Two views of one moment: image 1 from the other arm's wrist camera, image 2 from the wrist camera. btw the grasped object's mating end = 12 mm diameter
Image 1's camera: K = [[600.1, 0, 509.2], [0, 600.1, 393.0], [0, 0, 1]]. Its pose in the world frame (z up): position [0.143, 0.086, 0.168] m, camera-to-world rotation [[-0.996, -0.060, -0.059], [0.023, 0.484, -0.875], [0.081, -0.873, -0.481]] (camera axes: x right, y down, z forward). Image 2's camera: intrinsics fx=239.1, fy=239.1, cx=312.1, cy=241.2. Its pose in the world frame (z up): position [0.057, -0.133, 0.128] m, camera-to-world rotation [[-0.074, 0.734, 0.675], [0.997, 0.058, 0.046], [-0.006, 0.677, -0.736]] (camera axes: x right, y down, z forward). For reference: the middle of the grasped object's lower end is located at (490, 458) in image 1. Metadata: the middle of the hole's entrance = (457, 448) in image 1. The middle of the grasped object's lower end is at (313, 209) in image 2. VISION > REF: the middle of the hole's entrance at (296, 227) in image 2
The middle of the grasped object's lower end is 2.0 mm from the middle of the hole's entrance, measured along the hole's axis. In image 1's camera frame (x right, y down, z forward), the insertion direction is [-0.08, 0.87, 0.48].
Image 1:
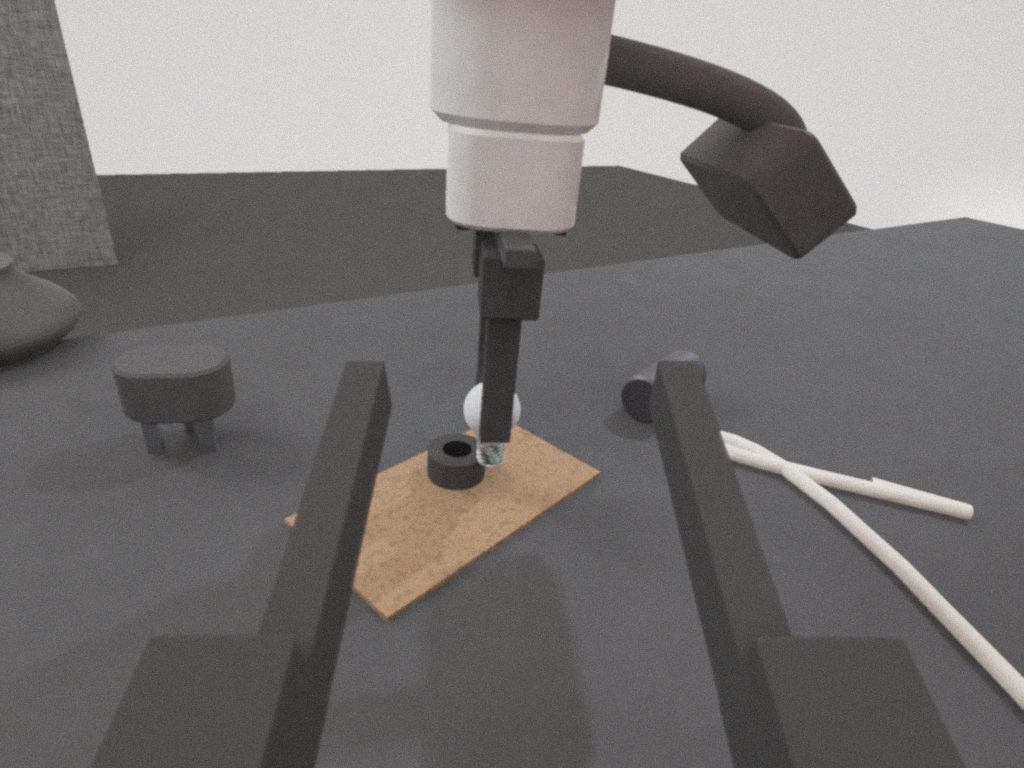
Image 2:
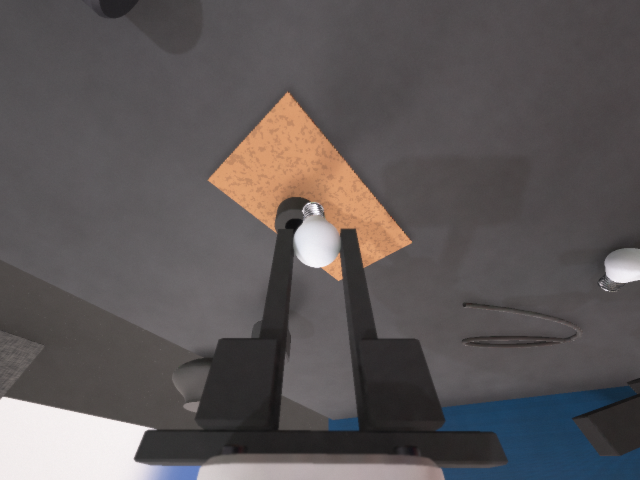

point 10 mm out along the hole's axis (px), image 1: (458, 429)
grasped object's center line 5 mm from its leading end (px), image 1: (490, 449)
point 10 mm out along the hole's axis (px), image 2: (295, 238)
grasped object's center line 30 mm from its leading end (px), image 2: (317, 249)
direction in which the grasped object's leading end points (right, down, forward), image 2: [-0.07, -0.71, 0.70]
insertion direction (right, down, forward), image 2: [0.01, -0.68, 0.74]
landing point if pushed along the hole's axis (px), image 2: (313, 207)
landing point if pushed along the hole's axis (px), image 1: (490, 462)
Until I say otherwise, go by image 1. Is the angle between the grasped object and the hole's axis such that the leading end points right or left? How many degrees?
right, 2°
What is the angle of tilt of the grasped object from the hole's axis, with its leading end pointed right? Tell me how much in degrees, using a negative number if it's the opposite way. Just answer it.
+2
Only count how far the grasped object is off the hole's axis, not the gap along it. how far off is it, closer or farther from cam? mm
closer, 9.0 mm
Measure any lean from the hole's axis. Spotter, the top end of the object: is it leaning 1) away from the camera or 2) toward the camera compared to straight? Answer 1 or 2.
2
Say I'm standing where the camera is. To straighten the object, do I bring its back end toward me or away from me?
Away
